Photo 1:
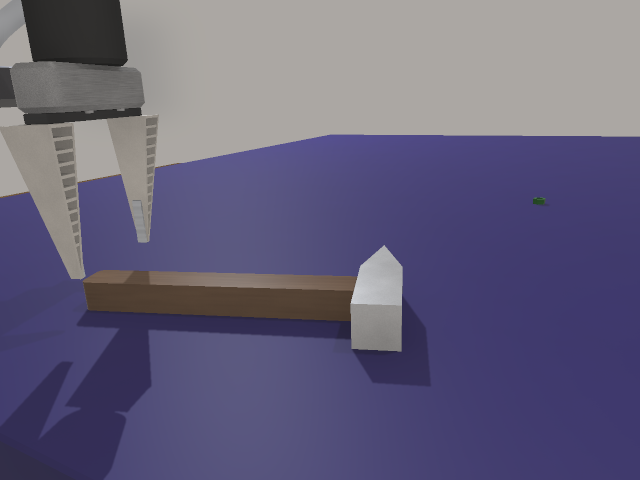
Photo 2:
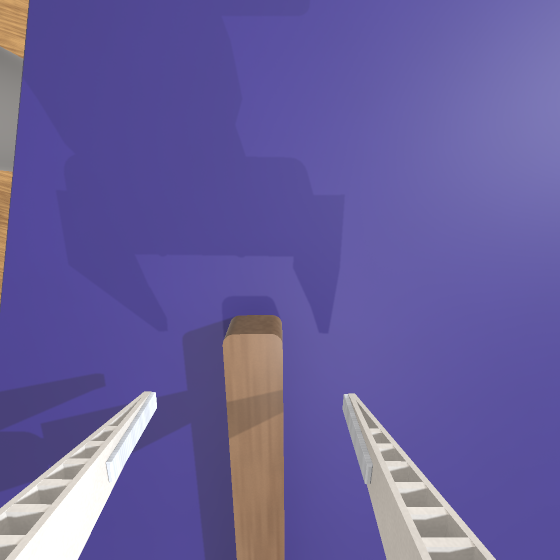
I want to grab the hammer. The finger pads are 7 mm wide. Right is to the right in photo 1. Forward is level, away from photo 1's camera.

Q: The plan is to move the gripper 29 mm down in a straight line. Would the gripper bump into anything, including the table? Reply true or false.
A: false
